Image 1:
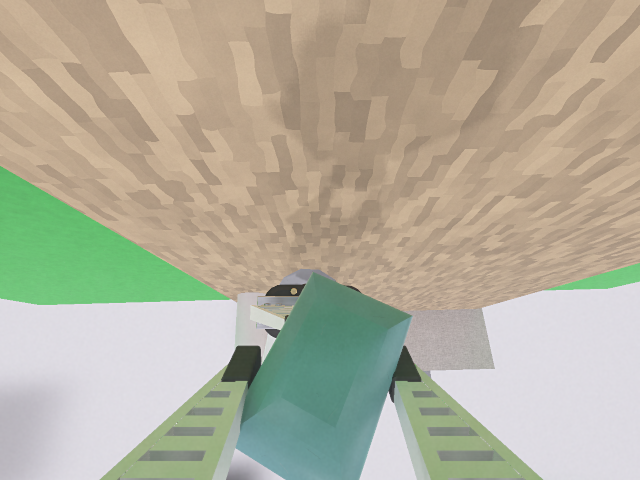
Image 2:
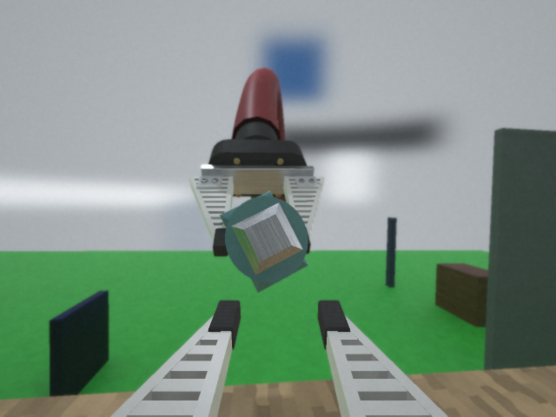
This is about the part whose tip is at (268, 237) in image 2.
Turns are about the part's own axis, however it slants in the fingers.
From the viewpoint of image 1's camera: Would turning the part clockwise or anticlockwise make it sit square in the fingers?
Anticlockwise
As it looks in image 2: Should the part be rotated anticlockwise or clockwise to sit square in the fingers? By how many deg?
Clockwise, 26°
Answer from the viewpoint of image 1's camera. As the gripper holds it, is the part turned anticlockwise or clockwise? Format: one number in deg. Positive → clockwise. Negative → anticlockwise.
26
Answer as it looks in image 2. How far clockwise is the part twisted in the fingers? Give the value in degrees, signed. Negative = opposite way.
-26
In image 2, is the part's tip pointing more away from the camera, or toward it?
Toward
